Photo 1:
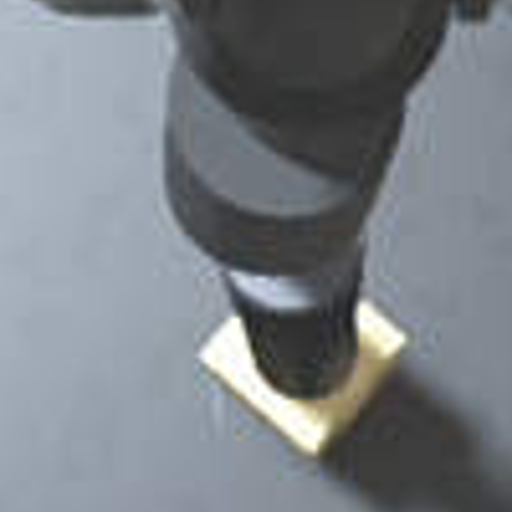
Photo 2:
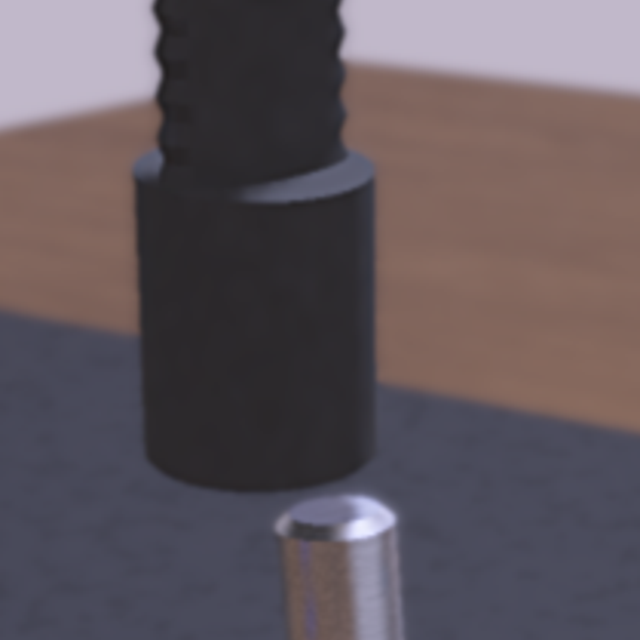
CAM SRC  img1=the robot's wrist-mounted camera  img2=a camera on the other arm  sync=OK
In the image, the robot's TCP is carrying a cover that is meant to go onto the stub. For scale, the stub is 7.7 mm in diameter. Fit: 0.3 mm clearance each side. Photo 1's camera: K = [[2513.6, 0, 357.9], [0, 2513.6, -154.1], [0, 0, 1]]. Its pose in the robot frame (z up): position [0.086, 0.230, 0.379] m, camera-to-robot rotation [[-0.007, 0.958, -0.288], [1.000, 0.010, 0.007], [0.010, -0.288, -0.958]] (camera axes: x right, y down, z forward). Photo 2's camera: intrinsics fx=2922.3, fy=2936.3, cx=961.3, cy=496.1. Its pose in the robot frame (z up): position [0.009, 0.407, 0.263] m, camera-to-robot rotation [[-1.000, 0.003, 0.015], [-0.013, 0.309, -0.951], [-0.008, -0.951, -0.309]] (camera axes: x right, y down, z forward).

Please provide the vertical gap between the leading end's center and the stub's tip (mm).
4 mm
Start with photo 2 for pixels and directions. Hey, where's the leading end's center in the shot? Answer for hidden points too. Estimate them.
(261, 451)
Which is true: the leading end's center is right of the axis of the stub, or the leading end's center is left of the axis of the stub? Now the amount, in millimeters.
left, 4 mm
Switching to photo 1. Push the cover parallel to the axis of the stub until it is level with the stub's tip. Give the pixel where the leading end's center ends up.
(272, 180)
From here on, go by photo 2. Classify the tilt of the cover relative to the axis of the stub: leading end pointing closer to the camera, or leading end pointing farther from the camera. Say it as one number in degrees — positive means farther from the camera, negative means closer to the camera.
+5
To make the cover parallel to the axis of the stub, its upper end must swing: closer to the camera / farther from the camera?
farther
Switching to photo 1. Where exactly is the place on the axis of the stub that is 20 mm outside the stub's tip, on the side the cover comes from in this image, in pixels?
(269, 59)
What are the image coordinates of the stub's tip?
(275, 117)
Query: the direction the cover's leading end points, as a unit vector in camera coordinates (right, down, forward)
[-0.08, 0.36, 0.93]
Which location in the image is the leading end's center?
(271, 171)
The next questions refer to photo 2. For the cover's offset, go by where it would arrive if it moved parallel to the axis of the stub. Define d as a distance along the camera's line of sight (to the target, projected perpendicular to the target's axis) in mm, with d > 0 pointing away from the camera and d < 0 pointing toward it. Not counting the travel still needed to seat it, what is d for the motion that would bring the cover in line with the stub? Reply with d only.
-1
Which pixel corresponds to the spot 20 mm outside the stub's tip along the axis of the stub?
(311, 208)
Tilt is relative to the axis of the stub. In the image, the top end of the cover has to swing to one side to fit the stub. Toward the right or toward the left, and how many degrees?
Toward the left, 3°
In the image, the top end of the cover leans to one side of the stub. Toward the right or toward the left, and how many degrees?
Toward the right, 3°
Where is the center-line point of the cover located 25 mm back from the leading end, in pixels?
(252, 74)
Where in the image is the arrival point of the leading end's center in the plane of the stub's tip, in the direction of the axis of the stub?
(266, 509)
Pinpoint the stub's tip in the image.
(334, 510)
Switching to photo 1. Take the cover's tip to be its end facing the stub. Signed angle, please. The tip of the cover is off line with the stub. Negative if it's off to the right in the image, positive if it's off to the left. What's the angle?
4°
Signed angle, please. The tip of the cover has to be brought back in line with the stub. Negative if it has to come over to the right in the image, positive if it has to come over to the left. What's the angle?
-4°
